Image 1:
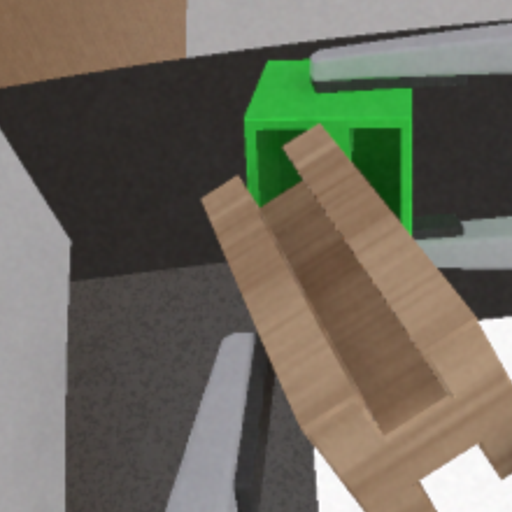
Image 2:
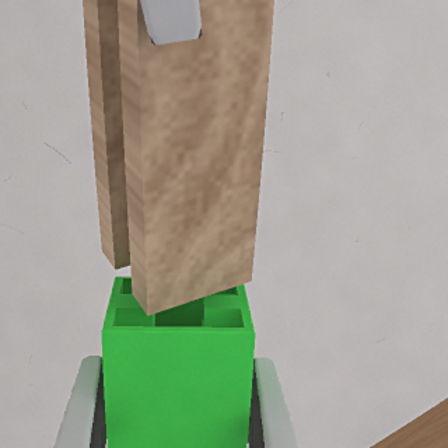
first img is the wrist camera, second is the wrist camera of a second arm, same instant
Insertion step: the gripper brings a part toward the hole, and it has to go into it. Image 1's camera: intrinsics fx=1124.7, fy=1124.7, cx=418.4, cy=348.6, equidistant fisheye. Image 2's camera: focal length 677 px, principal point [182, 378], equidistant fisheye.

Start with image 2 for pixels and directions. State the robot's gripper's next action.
Swing the part's rear end 18 degrees further from the camera, pivoting on its leading end. Turn it 27 degrees clockwise, as seen from its rear end. Shift the part 1.0 mm to the right and 6.4 mm nearer to the camera. Then push it straight in.

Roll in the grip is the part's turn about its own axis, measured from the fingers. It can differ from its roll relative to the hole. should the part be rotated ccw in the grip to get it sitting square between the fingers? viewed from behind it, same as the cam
no

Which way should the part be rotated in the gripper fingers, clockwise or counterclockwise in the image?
Clockwise

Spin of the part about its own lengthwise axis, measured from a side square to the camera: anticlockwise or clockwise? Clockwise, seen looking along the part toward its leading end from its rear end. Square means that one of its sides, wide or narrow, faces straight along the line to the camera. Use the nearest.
anticlockwise
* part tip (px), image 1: [293, 212]
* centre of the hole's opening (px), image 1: [329, 196]
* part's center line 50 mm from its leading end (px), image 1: [372, 342]
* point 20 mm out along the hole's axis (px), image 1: [323, 240]
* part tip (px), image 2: [174, 267]
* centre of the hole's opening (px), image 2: [178, 301]
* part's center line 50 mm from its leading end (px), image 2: [174, 55]
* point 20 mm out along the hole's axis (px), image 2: [179, 212]
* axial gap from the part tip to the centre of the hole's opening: 5.5 mm
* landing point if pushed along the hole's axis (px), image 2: [174, 289]
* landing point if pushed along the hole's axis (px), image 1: [296, 201]
